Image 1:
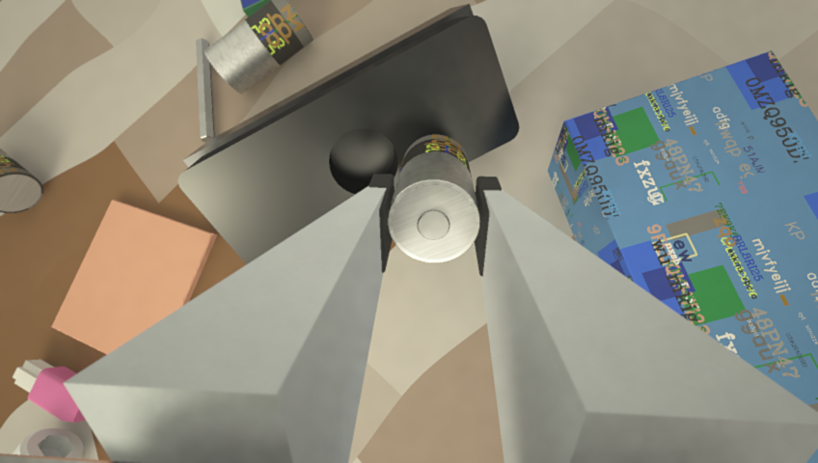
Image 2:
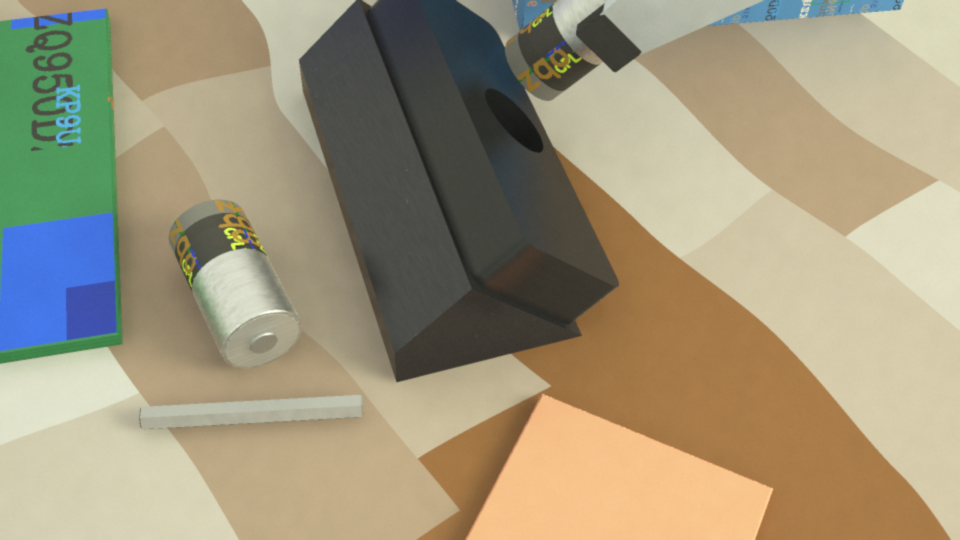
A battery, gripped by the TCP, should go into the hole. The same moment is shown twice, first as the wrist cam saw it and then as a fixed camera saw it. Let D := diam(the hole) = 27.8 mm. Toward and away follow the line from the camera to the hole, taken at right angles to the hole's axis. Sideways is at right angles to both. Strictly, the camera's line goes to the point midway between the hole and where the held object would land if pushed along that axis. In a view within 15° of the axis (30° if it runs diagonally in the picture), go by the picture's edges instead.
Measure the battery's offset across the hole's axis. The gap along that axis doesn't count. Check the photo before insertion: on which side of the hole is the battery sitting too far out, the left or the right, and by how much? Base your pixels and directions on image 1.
The right, 26.1 mm
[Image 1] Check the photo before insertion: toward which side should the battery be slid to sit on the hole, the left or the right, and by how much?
The left, 26.1 mm
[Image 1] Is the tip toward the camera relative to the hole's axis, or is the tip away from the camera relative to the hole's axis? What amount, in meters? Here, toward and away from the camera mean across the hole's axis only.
Away, 0.0093 m
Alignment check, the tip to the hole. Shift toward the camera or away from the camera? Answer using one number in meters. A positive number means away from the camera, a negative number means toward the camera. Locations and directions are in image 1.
-0.0093
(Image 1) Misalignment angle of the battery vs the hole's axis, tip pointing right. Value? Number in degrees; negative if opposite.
11
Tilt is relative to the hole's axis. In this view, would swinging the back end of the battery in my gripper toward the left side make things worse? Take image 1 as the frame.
Yes
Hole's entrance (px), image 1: (364, 163)
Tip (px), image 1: (435, 167)
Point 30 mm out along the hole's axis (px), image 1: (367, 190)
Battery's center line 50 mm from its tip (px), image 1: (433, 224)
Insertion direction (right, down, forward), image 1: [-0.14, -0.46, 0.87]
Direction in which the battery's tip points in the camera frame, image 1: [0.06, -0.47, 0.88]
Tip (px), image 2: (530, 70)
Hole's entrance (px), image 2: (514, 120)
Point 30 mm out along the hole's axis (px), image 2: (580, 60)
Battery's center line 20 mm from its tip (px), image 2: (572, 37)
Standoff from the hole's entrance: 0.0083 m
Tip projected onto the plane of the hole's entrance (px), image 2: (513, 85)
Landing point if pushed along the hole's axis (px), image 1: (431, 161)
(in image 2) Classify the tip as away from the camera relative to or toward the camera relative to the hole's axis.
Away
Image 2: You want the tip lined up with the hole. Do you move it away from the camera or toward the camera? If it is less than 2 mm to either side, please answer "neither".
Toward
